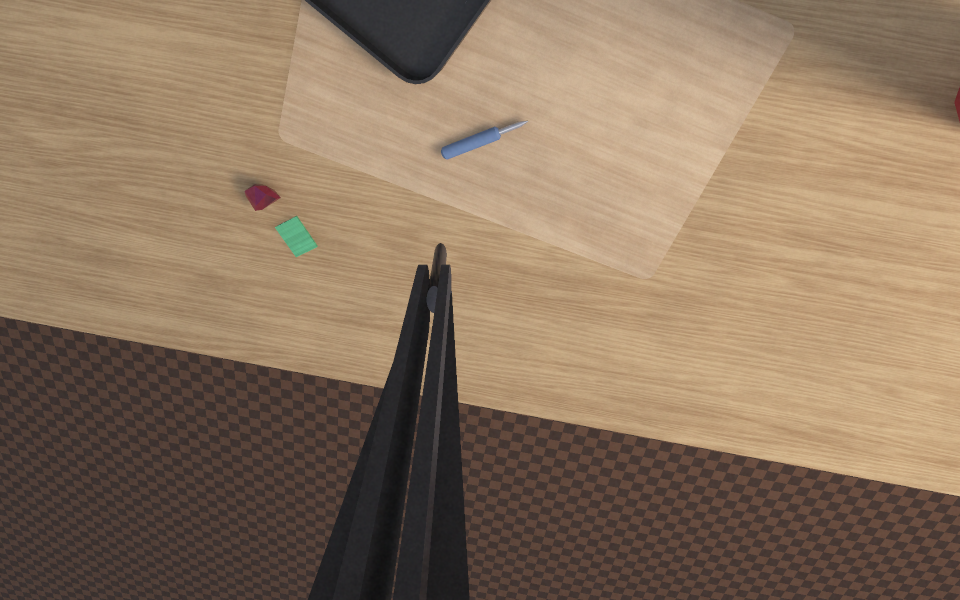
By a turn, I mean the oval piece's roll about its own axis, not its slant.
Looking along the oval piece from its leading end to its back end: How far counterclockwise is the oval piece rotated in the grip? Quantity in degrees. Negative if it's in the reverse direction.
3
